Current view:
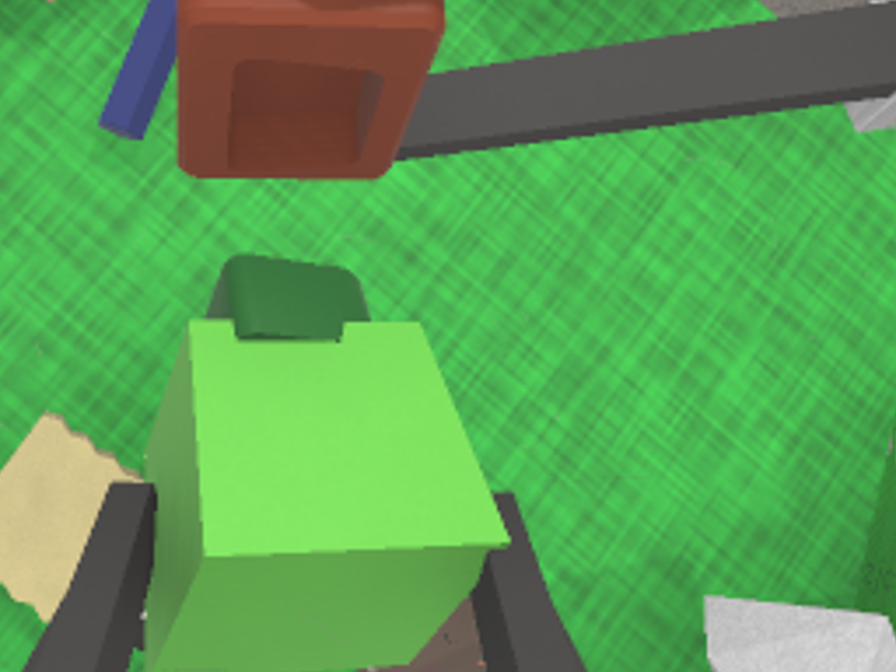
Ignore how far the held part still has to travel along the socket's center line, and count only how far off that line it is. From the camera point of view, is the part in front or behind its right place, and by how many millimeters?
Behind, 9 mm
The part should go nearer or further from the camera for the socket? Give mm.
Nearer, 9 mm.
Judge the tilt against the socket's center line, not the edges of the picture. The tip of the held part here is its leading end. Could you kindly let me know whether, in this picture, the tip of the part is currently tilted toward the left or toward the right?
The tip is tilted toward the left.
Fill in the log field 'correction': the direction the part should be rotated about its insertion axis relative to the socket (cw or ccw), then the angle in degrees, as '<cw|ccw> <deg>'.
ccw 11.6
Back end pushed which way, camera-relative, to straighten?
Away from the camera.
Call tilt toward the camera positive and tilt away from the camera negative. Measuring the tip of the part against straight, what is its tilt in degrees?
-17.0°
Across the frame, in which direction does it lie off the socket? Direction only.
left
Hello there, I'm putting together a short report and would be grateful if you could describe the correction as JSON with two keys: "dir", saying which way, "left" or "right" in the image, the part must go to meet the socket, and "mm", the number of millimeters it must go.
{"dir": "right", "mm": 5}
